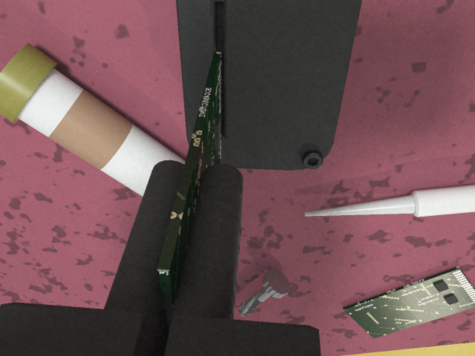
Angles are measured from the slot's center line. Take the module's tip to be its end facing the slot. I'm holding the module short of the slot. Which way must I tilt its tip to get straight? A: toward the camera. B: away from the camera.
B
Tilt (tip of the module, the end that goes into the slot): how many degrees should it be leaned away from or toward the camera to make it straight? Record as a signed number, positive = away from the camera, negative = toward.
2°
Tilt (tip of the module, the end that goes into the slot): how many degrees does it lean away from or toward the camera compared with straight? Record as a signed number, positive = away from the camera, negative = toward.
-2°
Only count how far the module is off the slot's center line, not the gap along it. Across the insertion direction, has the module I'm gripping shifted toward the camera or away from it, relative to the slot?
It has shifted away from the camera.
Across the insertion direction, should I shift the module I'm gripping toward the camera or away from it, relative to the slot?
I should shift it toward the camera.
